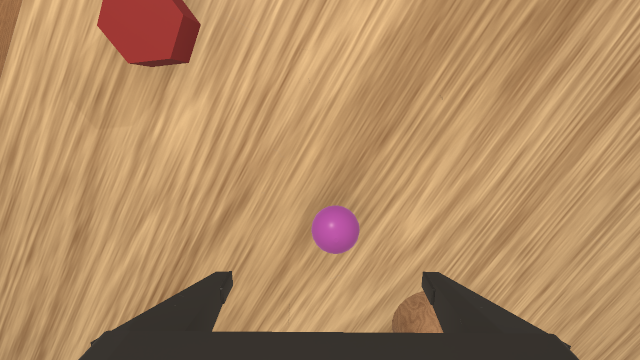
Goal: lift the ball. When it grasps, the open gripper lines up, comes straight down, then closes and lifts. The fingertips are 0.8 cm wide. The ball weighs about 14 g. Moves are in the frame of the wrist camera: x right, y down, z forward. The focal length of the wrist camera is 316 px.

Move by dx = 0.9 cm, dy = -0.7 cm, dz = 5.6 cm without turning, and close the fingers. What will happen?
The fingers miss it, and close on air.

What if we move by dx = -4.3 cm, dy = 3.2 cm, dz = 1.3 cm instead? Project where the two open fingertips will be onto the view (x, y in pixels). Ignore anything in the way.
[159, 331] and [332, 332]

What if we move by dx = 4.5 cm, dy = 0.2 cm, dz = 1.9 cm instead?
[322, 271] and [492, 271]
